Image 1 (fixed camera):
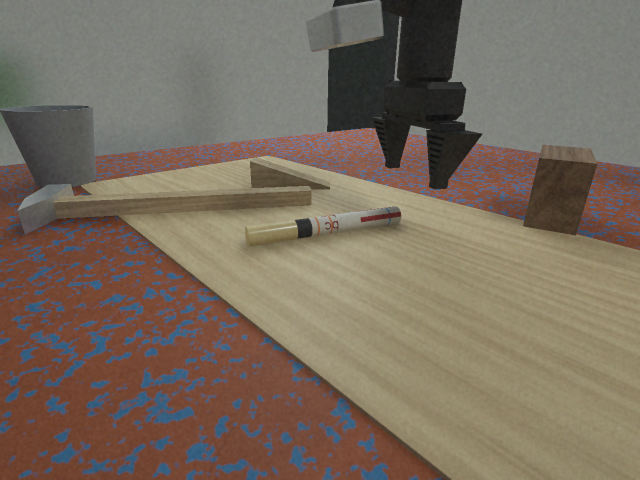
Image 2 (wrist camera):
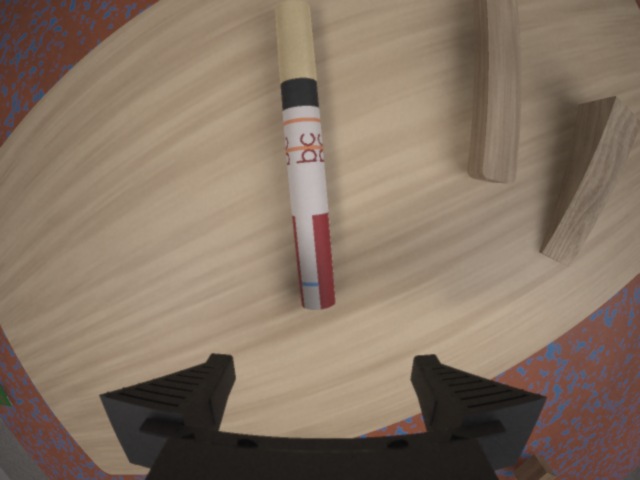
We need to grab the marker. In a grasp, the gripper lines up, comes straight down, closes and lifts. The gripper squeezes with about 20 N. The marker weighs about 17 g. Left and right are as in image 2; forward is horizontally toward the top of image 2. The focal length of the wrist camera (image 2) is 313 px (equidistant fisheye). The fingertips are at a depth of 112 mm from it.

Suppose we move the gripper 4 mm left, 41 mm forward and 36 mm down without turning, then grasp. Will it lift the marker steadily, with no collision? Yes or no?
Yes

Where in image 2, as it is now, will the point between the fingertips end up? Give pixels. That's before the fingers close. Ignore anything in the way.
[315, 247]
